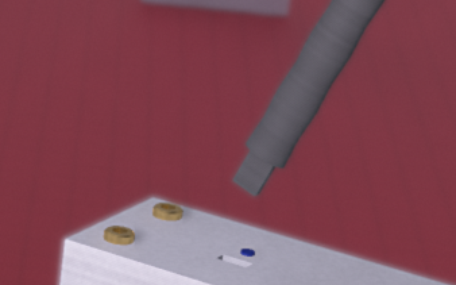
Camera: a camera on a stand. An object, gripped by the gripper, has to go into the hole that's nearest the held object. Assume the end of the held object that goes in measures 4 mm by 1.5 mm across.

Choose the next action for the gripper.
Tilt the object's rear end 21° left and 2° farther from the camera, pivoting on its tip. Move the object 3.0 mm closer to the camera. Then guide it straight in.
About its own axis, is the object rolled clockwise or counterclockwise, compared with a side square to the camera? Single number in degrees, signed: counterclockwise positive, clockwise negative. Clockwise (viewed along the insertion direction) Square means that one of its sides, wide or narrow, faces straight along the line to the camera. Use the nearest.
-16
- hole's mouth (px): [234, 260]
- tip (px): [245, 188]
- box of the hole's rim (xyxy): [216, 254, 252, 267]
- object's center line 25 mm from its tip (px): [337, 34]
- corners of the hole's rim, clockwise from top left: [216, 258], [223, 254], [252, 263], [245, 267]
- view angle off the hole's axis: 69°
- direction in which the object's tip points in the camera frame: [-0.41, 0.79, 0.45]
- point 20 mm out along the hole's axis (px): [254, 122]
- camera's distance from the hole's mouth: 34.4 cm
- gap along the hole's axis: 9.6 mm
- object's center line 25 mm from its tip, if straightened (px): [270, 11]
